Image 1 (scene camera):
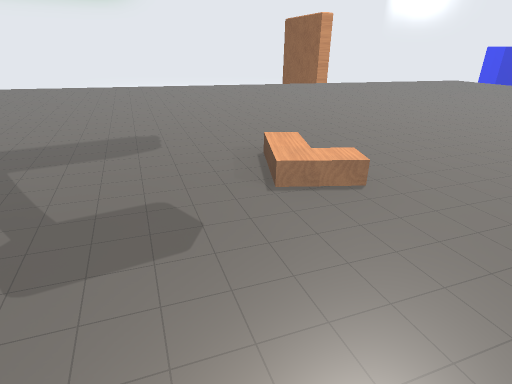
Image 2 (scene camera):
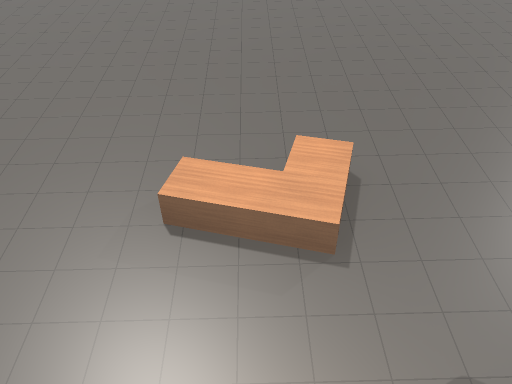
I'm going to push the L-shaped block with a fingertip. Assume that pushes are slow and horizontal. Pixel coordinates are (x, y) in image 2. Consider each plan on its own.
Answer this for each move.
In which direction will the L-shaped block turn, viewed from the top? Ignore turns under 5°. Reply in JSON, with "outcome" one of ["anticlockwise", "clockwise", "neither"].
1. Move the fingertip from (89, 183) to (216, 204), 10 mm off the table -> {"outcome": "anticlockwise"}
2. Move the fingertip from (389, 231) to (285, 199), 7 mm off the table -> {"outcome": "neither"}
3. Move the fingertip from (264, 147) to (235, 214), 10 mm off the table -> {"outcome": "anticlockwise"}
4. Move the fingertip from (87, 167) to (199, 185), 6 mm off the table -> {"outcome": "neither"}
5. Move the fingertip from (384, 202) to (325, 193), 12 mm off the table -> {"outcome": "neither"}
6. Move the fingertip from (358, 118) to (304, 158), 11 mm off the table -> {"outcome": "neither"}
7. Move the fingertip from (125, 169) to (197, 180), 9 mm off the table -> {"outcome": "neither"}
